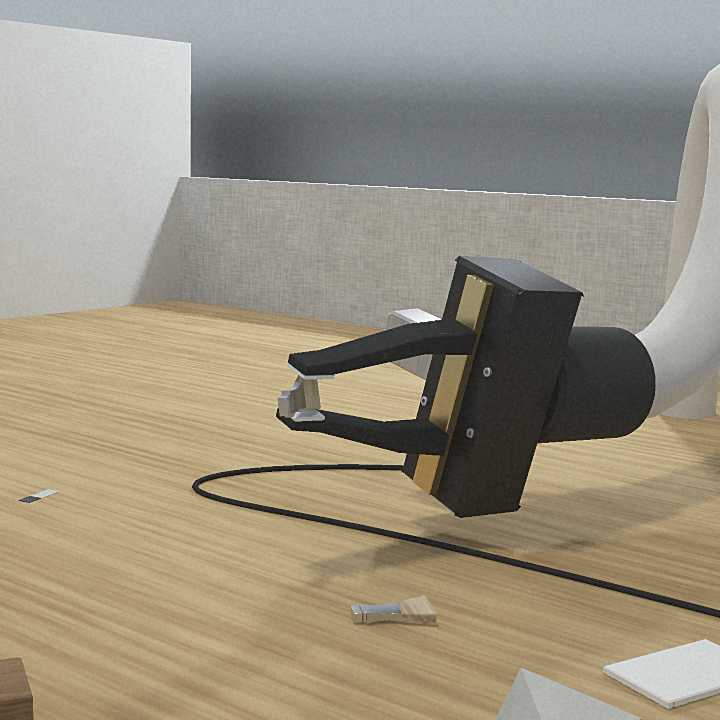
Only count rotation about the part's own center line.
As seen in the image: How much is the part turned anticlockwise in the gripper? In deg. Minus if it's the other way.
21
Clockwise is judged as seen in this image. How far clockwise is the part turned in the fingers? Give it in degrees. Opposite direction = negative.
-21
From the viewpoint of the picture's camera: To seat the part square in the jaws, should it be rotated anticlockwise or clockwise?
Clockwise
